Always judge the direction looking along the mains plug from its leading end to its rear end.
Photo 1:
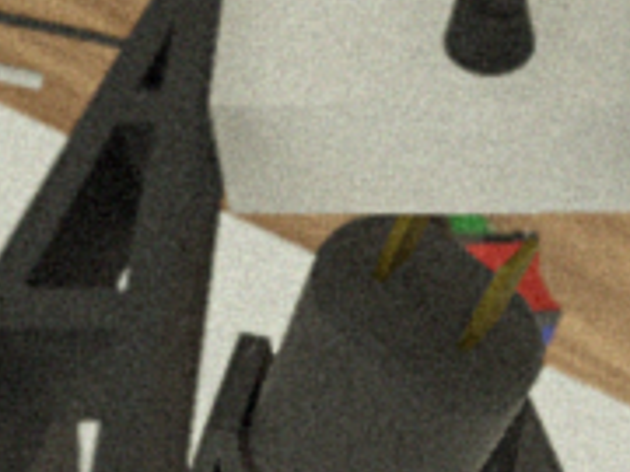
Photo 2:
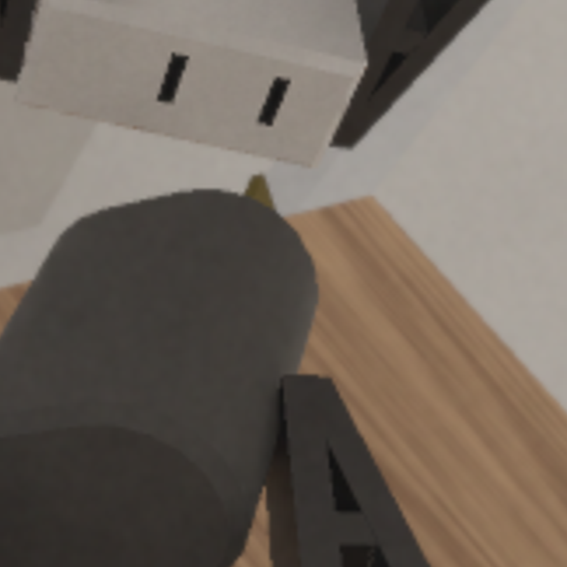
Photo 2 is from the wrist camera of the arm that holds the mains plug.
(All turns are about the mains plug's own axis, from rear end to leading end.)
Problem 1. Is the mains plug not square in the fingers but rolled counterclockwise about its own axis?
No
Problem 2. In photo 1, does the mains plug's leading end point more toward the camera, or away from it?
Toward
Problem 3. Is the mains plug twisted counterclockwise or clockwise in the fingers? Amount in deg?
23 deg clockwise
